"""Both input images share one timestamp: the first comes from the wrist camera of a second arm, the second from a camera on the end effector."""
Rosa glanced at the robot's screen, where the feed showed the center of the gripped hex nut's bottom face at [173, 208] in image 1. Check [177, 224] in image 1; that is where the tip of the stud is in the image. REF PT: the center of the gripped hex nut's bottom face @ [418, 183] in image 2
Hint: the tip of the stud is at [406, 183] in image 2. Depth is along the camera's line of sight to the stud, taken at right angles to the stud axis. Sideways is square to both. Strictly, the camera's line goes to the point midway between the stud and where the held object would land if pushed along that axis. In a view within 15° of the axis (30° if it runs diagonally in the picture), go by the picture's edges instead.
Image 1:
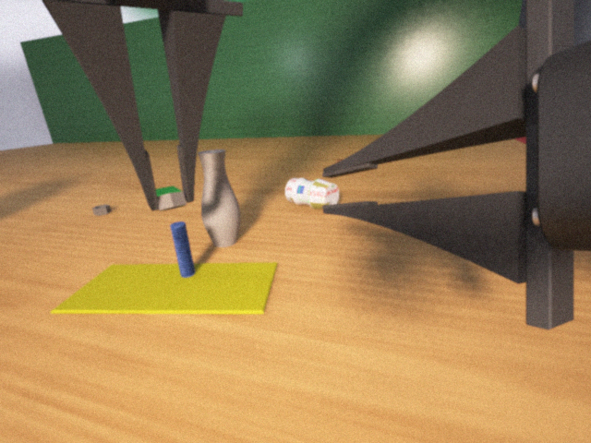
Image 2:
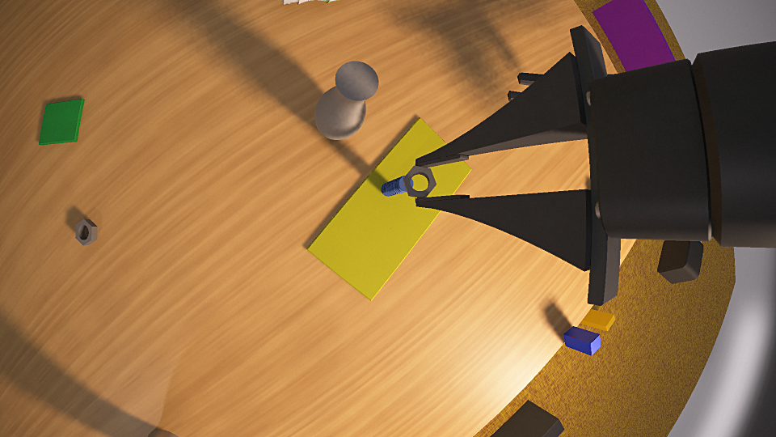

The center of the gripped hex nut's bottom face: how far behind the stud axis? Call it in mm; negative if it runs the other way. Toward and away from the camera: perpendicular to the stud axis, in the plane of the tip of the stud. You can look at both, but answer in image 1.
-3.3

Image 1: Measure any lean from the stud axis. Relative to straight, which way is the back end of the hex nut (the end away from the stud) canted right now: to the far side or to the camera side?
Far side

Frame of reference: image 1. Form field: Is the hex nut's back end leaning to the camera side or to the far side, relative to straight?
The back end leans 19° to the far side.

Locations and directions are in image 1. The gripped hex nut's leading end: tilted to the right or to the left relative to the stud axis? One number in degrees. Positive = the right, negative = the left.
3
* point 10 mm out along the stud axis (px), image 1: [174, 209]
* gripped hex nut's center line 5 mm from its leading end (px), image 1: [171, 200]
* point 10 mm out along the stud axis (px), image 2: [412, 181]
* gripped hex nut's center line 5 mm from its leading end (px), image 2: [419, 182]
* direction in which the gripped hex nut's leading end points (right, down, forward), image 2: [0.03, 0.04, 1.00]
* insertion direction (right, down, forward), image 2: [-0.30, 0.02, 0.95]
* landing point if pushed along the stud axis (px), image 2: [411, 186]
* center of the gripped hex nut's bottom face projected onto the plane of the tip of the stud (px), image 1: [176, 225]
